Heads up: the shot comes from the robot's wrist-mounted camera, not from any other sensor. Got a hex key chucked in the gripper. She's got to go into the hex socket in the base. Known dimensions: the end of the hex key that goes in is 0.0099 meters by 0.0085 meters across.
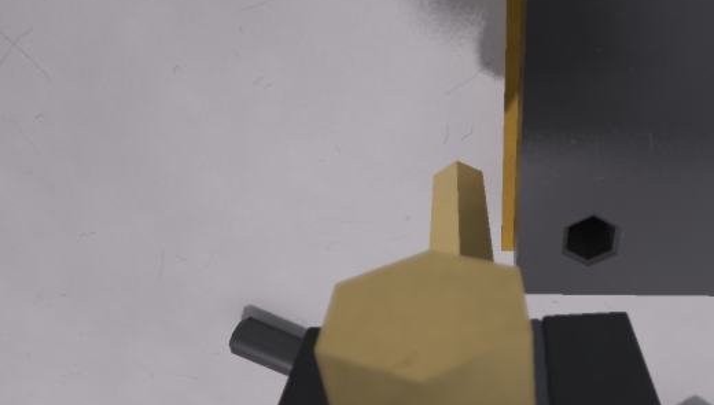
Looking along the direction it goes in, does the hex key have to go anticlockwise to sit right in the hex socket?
No
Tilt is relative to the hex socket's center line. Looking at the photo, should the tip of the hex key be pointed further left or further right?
It should be pointed further right.
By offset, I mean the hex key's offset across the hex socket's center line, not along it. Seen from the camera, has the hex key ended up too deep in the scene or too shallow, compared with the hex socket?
Too shallow
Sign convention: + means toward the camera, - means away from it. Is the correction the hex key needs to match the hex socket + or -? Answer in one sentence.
The correction is -.
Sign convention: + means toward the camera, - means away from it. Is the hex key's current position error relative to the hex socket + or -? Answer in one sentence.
The error is +.
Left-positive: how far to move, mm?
-23.2 mm
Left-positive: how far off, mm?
23.2 mm
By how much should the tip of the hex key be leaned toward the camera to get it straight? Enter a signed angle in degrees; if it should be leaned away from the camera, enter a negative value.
6°
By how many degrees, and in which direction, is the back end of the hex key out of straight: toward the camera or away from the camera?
6°, toward the camera
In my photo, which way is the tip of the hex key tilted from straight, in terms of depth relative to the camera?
Away from the camera
